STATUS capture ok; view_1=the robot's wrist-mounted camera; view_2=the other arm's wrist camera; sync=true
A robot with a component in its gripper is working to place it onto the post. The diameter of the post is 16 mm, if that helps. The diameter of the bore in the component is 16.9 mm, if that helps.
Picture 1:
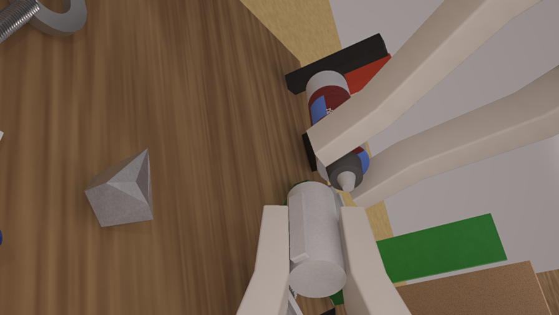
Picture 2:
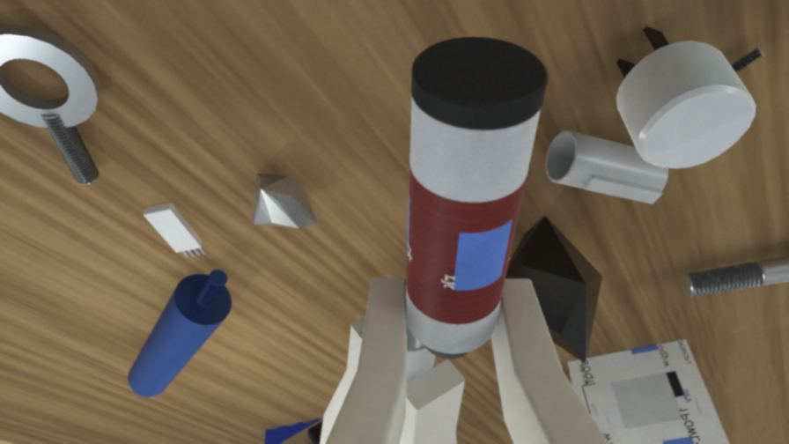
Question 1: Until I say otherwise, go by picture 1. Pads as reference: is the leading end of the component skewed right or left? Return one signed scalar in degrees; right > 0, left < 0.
0

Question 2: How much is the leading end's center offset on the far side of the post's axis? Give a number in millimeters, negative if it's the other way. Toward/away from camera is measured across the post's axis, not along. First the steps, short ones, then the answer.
Picture 1: leading end at [310, 199], post at [348, 187]
Picture 2: leading end at [409, 324], post at [446, 348]
Let g be the gap along the axis, d the offset away from picture 1's camera, and s the offset to the right in picture 1
s ≈ -16.0 mm
In picture 1 it looks 1.5 mm out along the axis: 0.7 g + 0.72 d + 0.05 s = 1.5
In picture 2 it looks -5.4 mm out along the axis: 0.56 g - 0.44 d + 0.7 s = -5.4
Solving: g = 7.3 mm, d = -3.9 mm
So: -3.9

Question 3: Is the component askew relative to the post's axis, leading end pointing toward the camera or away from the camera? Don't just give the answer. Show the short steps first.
If it were straight, the component would be seen about 45° from end-on
It's seen about 41° from end-on
Its tail end leans 45 - 41 = 4° toward the camera, so its leading end points away from the camera
So: Away

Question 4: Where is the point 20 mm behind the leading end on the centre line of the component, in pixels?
[313, 235]

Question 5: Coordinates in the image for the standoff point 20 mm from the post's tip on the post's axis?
[356, 223]

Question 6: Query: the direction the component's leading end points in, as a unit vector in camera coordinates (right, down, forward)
[0.01, -0.58, 0.81]

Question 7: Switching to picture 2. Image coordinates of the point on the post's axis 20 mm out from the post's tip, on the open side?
[442, 386]

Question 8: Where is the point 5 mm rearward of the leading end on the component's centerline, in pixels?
[407, 334]

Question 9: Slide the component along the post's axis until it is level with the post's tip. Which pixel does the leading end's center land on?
[409, 309]

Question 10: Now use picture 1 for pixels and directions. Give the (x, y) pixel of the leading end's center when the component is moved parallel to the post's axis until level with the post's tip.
[308, 186]

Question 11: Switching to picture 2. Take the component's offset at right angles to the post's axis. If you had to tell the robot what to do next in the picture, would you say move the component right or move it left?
I'd say move it right.

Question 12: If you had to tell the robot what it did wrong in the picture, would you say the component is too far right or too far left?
I'd say it's too far left.
